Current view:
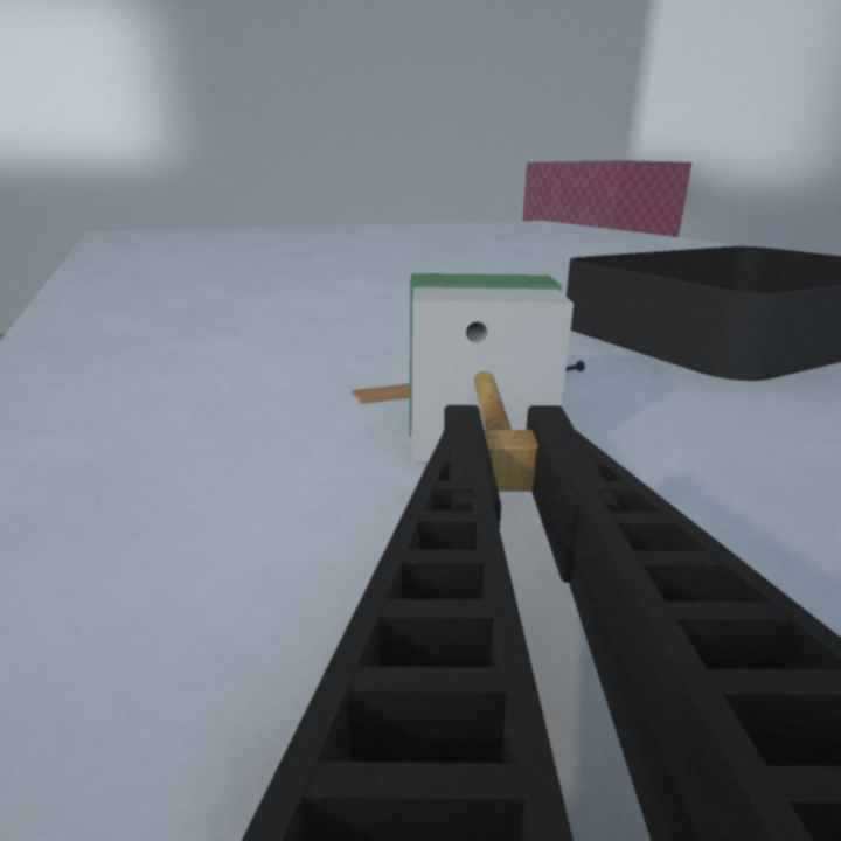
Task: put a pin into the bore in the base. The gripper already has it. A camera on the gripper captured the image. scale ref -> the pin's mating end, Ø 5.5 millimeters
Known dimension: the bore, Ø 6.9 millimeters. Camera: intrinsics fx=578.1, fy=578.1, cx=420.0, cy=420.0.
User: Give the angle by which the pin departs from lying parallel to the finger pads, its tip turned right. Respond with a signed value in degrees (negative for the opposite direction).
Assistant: 0.0
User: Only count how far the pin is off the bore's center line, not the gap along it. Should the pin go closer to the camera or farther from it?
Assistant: Closer
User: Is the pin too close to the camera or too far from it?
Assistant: Too far
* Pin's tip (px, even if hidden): (484, 379)
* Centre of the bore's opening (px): (476, 332)
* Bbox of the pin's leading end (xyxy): [476, 372, 491, 386]
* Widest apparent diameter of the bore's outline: 22 px
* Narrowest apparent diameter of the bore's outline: 21 px
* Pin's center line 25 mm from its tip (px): (494, 415)
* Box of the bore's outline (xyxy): [465, 321, 487, 342]
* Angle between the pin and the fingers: 0.0 degrees
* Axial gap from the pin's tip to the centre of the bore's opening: 29.4 mm
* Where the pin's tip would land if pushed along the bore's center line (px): (475, 349)
